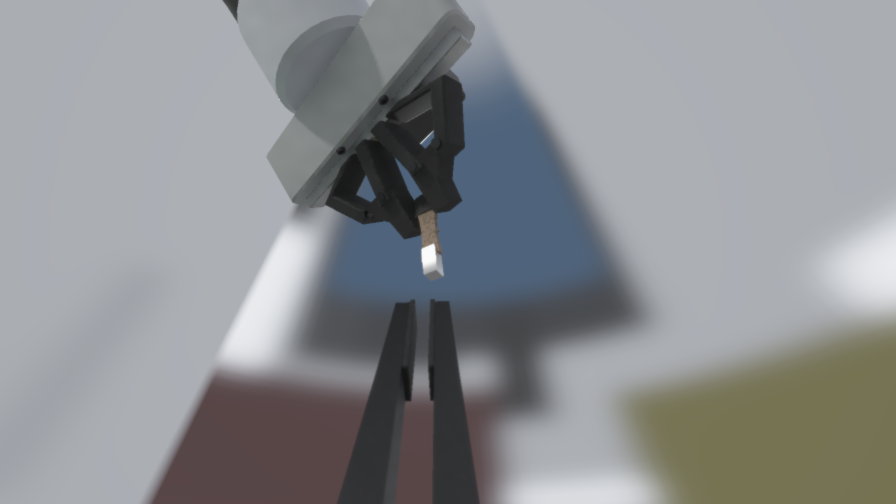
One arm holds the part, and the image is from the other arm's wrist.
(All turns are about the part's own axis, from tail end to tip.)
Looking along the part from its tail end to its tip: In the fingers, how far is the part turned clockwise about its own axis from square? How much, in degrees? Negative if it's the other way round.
-17

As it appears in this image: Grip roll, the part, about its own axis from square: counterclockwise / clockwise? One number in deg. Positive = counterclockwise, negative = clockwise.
-17

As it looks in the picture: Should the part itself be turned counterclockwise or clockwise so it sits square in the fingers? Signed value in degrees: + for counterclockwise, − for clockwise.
17

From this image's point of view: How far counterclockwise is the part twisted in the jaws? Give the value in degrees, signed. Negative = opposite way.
-17

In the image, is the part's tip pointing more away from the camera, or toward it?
Toward
